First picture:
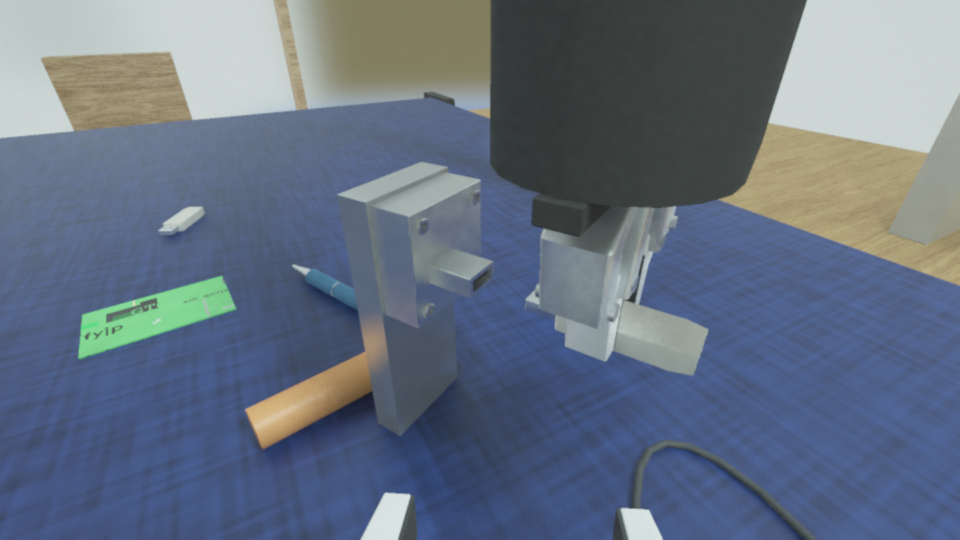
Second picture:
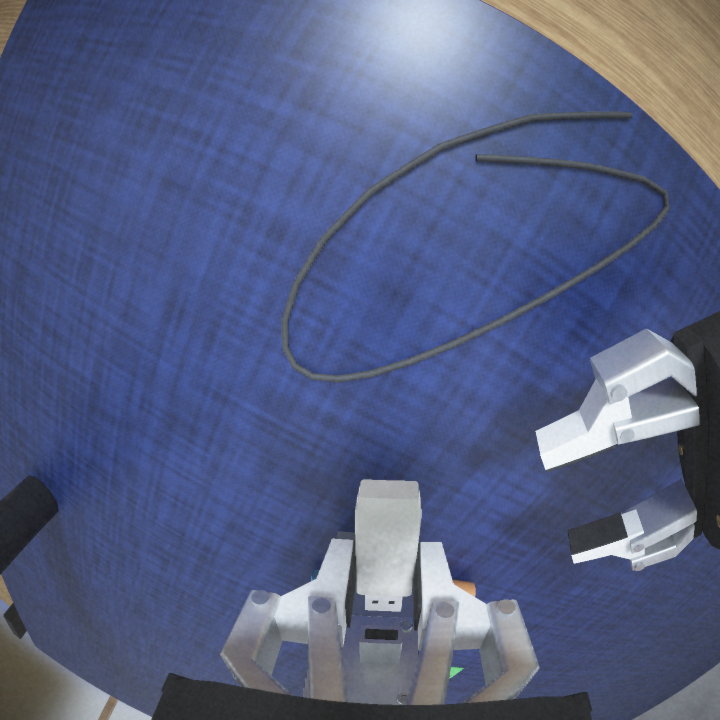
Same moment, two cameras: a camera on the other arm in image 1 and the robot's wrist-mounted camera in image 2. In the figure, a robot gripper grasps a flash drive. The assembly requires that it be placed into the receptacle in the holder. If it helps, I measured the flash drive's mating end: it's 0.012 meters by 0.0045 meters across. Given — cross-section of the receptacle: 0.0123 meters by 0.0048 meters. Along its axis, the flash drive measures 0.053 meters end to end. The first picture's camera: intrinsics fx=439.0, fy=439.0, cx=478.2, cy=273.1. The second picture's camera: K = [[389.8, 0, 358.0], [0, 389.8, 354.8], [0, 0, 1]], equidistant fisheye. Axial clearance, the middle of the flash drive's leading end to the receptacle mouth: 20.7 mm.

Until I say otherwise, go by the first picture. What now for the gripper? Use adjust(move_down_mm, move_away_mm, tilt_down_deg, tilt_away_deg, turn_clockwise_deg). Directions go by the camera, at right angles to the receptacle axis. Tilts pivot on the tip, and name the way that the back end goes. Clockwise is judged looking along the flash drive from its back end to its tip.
adjust(0.0, 0.0, 0, 0, 0)
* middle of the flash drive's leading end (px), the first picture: (533, 296)
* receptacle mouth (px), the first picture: (482, 279)
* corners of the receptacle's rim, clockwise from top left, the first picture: (473, 281), (491, 266), (491, 277), (473, 292)
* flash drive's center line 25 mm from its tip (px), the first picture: (604, 319)
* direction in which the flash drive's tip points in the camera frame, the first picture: [-0.83, -0.27, 0.48]
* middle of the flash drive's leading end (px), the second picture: (383, 606)
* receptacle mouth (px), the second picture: (381, 634)
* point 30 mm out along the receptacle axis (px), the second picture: (383, 590)
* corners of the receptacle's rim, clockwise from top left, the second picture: (365, 628), (398, 629), (397, 640), (364, 638)
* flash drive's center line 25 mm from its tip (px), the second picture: (385, 561)
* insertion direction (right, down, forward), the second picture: [0.01, 0.94, 0.33]
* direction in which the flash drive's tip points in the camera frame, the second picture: [0.01, 0.94, 0.34]
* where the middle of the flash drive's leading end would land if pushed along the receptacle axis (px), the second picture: (381, 634)
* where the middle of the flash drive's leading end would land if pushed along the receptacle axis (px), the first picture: (482, 279)
